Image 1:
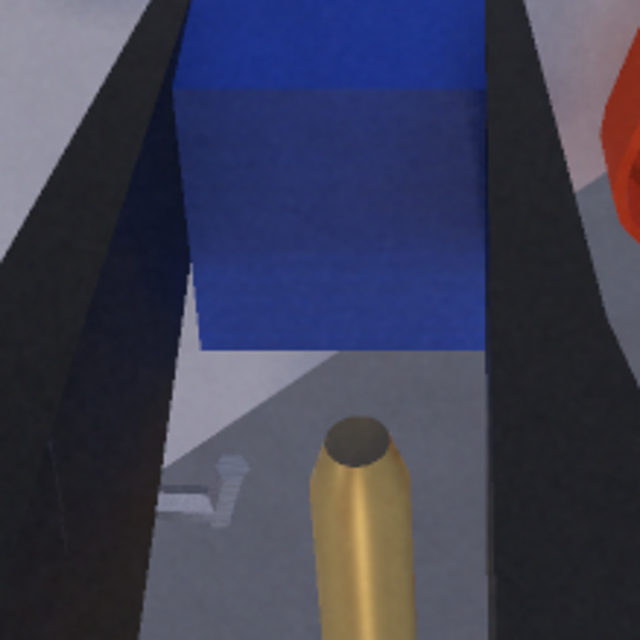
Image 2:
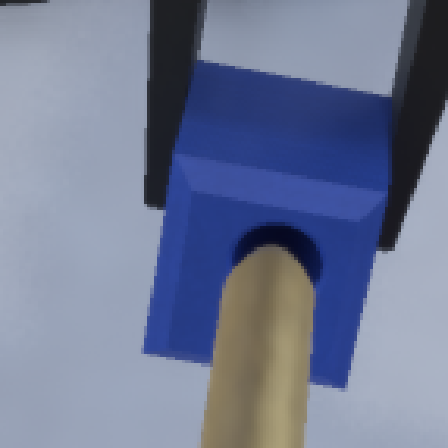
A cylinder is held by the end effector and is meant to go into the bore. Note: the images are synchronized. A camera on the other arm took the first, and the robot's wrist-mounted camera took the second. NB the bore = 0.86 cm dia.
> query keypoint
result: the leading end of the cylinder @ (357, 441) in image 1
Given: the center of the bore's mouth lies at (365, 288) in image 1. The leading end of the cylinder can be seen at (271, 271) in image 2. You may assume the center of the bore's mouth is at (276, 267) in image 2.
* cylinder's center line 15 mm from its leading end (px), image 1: (365, 566)
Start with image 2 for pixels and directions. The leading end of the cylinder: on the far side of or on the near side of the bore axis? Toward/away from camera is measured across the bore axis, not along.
near side
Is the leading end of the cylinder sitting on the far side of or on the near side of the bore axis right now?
near side
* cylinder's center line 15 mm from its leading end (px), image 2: (262, 354)
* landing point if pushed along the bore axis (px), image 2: (278, 217)
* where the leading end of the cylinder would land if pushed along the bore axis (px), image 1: (352, 338)
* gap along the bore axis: 11 mm
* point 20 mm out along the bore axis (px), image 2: (263, 371)
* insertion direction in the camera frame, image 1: [0.00, -0.85, -0.53]
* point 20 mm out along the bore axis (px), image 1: (372, 465)
